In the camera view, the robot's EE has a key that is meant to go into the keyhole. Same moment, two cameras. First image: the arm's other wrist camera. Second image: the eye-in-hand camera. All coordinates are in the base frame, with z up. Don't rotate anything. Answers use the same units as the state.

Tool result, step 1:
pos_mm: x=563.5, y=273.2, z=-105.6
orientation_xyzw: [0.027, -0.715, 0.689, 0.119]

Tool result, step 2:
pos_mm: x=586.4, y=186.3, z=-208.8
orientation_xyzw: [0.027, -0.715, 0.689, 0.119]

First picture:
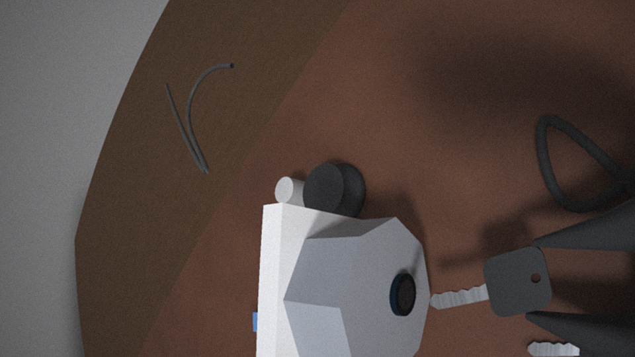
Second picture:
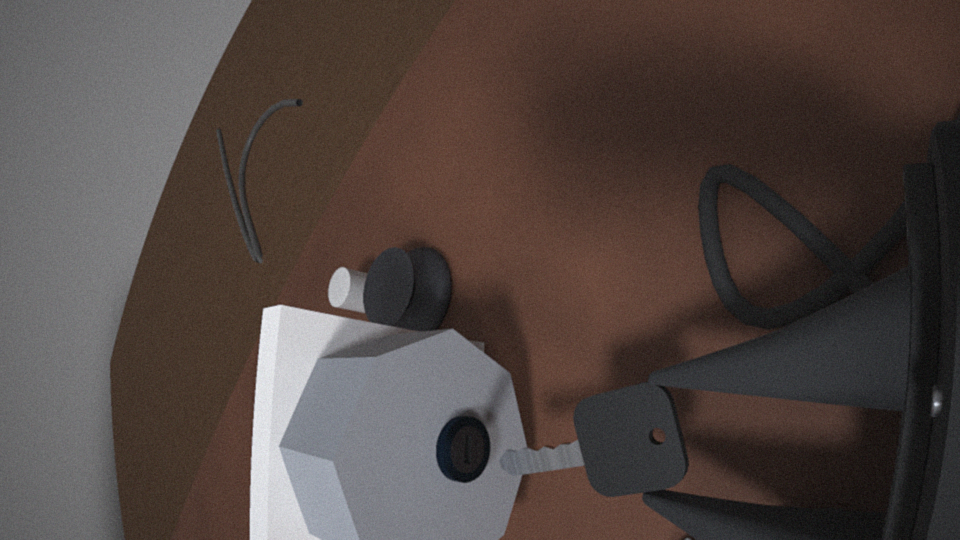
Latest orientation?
[0.027, -0.715, 0.689, 0.119]
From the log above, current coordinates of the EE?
x=586.4, y=186.3, z=-208.8
